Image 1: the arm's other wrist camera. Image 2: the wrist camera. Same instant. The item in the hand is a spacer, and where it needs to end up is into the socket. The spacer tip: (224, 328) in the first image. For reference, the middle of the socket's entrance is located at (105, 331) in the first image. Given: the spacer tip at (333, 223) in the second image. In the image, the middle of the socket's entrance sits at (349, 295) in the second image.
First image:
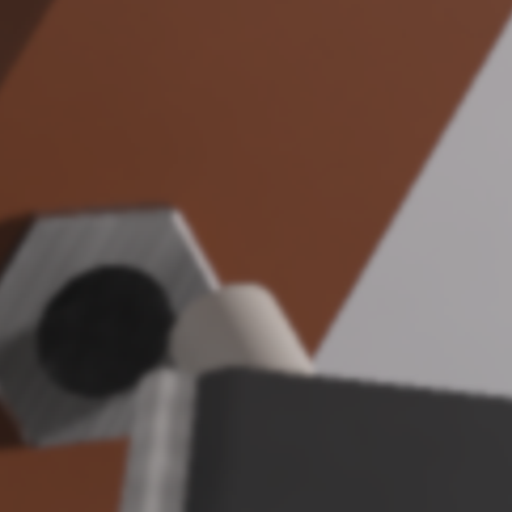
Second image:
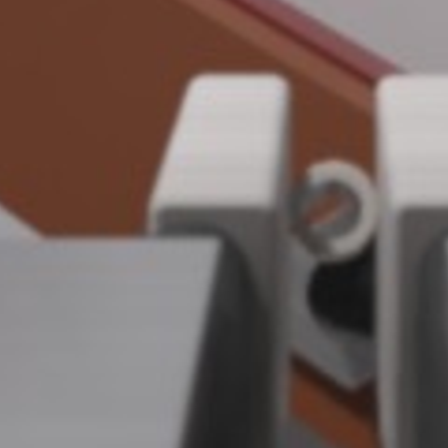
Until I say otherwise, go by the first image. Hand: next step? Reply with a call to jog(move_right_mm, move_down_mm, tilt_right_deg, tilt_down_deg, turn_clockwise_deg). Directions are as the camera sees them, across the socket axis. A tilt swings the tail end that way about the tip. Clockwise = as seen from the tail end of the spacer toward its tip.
jog(-6.6, 0.1, -2, -20, 0)

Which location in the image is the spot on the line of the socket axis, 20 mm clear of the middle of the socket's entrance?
(209, 470)

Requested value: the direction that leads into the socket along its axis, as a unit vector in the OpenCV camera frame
[-0.44, -0.15, 0.89]

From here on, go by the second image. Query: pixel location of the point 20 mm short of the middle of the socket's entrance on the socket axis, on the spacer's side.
(268, 309)

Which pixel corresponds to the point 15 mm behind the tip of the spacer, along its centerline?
(333, 216)

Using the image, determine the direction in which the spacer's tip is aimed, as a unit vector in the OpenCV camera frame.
[0.00, 0.23, 0.97]

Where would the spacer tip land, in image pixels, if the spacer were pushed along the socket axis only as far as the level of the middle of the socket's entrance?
(344, 223)

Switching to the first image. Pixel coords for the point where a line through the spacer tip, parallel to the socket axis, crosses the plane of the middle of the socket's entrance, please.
(207, 311)
